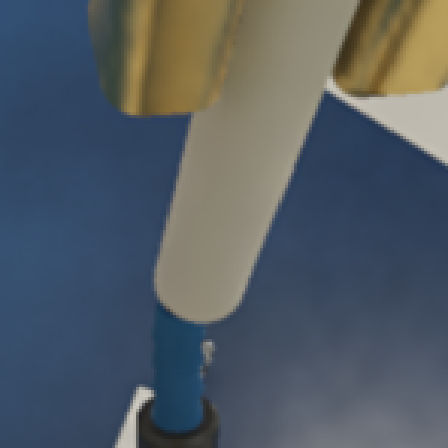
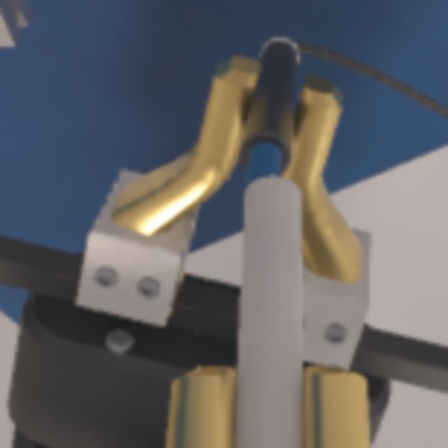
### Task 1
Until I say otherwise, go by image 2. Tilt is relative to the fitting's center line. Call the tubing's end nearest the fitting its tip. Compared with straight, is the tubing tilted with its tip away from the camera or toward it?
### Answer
It's tilted with its tip toward the camera.

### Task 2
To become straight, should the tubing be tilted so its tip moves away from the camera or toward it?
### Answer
It should be tilted so its tip moves away from the camera.

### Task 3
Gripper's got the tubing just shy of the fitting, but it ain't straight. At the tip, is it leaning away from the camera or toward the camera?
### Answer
Toward

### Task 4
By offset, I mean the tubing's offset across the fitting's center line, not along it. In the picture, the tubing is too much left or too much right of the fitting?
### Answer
Too much right

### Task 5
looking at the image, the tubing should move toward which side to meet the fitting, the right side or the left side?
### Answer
the left side

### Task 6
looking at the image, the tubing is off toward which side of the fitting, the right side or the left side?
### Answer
the right side

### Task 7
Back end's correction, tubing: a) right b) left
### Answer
b

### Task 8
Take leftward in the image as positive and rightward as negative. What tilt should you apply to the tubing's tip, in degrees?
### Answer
-4°

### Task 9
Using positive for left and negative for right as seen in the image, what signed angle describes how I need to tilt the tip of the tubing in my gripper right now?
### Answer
-4°
